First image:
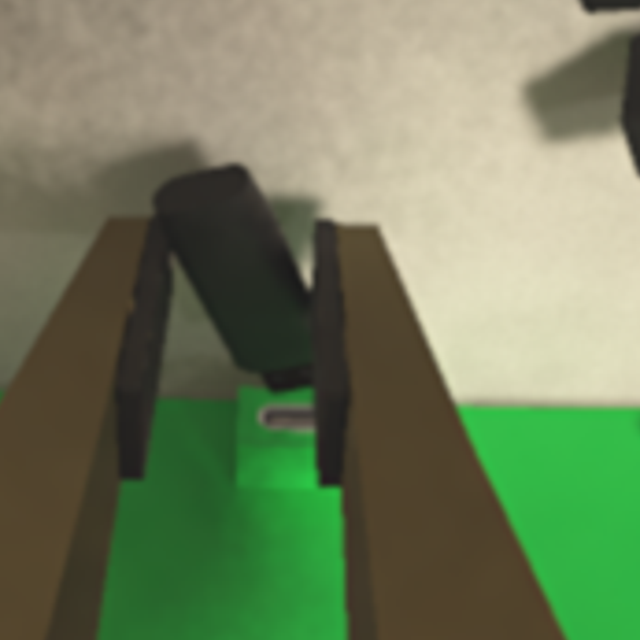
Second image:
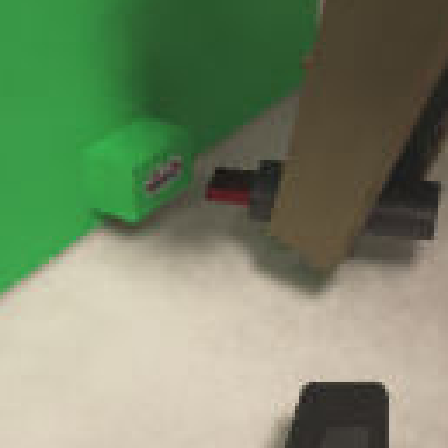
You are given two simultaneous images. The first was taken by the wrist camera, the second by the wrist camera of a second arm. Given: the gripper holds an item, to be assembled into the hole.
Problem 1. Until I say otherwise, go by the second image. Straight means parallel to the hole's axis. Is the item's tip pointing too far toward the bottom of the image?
Yes
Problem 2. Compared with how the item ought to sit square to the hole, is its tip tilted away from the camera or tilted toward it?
Toward it
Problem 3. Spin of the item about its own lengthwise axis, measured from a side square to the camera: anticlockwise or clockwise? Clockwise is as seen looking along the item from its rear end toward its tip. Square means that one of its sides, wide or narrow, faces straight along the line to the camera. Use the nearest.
anticlockwise
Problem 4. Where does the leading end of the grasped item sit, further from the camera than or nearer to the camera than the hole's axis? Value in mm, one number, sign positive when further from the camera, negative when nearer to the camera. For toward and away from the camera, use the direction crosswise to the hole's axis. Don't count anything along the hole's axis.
-0.8
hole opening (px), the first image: [296, 417]
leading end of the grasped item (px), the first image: [299, 383]
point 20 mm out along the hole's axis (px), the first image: [303, 319]
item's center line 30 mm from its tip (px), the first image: [215, 217]
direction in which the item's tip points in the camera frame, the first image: [0.34, 0.68, 0.65]
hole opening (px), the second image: [163, 175]
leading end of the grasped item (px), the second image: [211, 183]
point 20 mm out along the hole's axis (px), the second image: [271, 210]
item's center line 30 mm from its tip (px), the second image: [407, 207]
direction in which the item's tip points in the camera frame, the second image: [-0.99, -0.11, 0.12]
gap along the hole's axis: 9.2 mm
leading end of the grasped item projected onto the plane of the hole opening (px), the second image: [163, 167]
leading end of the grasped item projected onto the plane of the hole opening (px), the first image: [296, 426]
